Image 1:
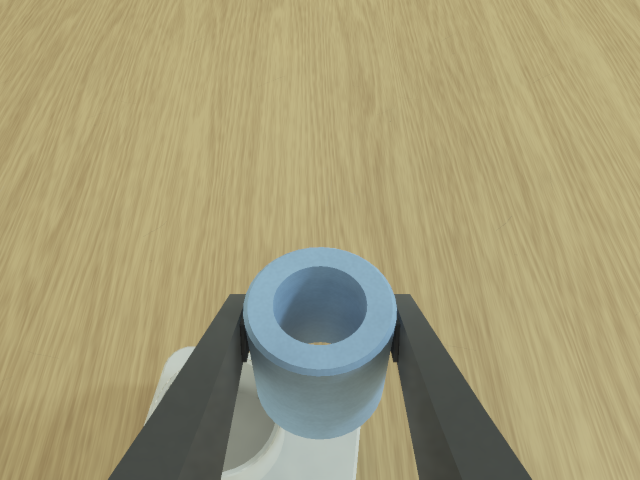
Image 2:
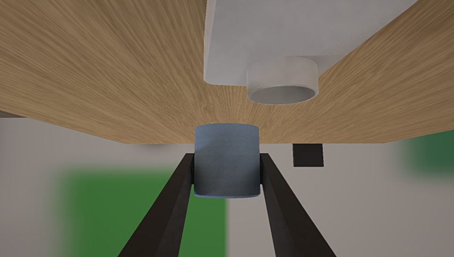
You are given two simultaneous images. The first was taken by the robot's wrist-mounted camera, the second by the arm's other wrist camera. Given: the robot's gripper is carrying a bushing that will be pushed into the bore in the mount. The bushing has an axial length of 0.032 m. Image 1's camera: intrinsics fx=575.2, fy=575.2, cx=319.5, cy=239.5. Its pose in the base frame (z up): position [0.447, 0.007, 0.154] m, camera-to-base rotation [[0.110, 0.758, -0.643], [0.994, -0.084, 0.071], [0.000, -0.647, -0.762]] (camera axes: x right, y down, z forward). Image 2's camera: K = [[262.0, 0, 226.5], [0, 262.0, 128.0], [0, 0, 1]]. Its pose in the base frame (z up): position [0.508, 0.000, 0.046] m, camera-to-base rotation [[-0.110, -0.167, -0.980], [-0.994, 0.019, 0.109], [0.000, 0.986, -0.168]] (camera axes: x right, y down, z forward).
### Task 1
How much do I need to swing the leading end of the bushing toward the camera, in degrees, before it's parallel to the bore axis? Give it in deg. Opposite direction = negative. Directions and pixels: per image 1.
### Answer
0
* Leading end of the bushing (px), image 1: (319, 376)
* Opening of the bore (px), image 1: (217, 412)
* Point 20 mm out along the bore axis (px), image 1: (205, 376)
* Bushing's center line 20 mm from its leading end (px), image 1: (319, 333)
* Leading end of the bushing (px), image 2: (227, 129)
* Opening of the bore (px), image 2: (281, 96)
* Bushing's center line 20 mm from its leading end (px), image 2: (227, 170)
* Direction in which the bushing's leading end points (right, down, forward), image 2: [0.00, -0.99, 0.17]
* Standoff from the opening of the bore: 16.1 mm
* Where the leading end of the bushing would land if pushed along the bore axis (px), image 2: (227, 97)
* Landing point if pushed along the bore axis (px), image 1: (319, 404)
